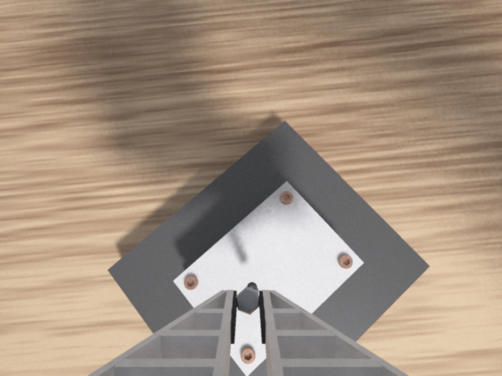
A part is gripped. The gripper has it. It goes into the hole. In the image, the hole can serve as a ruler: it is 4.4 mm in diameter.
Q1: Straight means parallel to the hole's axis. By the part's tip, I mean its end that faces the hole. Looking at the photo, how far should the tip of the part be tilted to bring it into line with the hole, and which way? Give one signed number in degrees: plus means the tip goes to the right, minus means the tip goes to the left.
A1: -3°
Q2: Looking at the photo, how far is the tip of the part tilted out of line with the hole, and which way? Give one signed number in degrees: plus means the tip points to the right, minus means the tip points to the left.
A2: 3°
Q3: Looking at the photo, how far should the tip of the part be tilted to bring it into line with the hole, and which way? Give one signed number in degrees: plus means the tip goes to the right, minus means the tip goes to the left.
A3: -3°
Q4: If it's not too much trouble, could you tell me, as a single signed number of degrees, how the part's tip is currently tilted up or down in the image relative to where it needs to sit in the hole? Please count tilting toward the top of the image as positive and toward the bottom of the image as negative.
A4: -2°
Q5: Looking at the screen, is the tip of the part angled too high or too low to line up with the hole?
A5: Too low
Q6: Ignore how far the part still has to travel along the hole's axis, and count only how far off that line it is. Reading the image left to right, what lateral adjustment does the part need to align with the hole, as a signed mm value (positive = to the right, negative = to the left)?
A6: -0.8 mm
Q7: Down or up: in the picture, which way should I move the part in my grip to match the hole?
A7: down
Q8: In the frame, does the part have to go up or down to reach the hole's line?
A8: It has to go down in the frame.
